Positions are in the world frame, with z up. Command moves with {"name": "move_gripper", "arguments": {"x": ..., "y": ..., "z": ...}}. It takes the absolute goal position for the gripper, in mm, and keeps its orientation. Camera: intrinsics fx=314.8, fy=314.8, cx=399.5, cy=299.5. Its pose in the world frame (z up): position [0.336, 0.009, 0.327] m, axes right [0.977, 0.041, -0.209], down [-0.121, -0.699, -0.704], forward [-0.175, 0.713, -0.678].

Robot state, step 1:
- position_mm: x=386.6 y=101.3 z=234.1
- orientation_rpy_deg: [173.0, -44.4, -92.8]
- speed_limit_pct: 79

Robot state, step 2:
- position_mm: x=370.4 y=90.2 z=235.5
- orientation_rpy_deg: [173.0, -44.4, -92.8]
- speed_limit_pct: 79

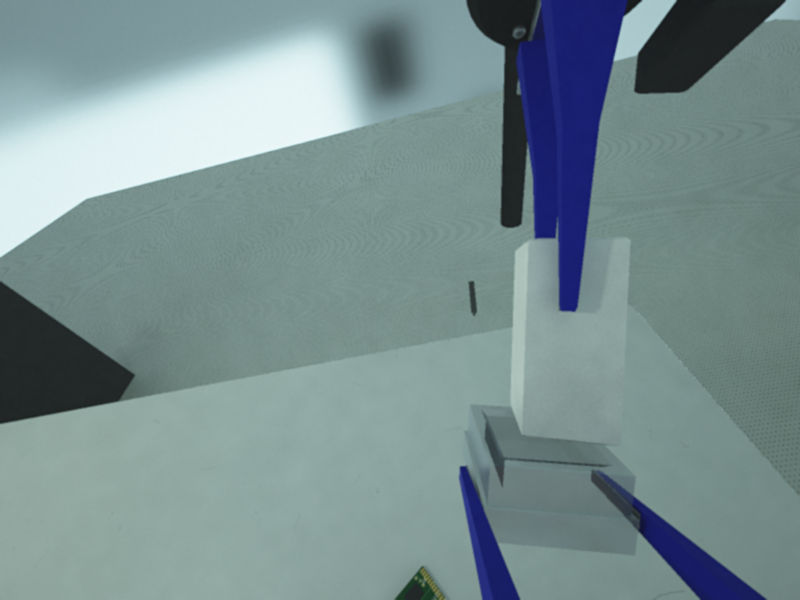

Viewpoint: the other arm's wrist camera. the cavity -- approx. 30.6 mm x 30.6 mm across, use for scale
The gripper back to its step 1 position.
{"name": "move_gripper", "arguments": {"x": 386.6, "y": 101.3, "z": 234.1}}
